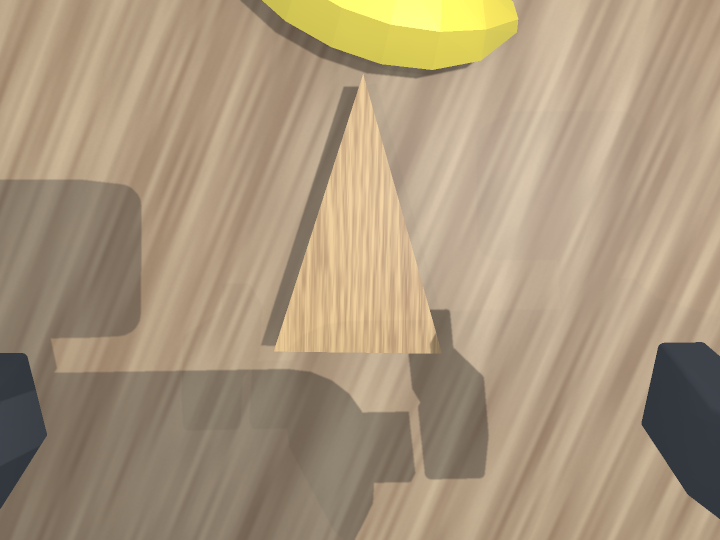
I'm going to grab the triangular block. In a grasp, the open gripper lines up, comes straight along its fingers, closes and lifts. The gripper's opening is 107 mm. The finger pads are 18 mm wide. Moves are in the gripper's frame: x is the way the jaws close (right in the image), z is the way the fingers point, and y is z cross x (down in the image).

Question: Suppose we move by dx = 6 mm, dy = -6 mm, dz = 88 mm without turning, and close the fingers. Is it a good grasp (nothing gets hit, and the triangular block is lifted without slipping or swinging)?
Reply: No
